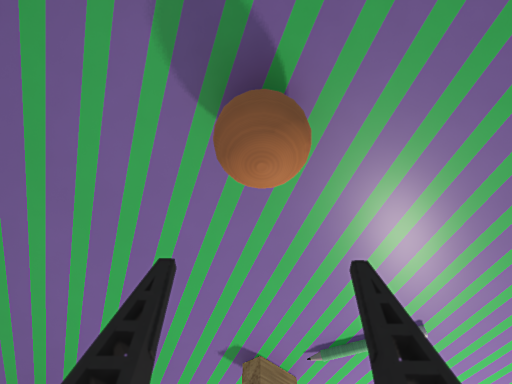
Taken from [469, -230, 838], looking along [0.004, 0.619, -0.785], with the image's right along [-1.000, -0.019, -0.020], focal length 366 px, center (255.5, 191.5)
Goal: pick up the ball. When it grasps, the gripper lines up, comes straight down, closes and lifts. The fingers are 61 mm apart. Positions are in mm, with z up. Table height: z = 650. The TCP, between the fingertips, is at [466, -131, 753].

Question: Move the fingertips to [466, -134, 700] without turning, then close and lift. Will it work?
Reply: No
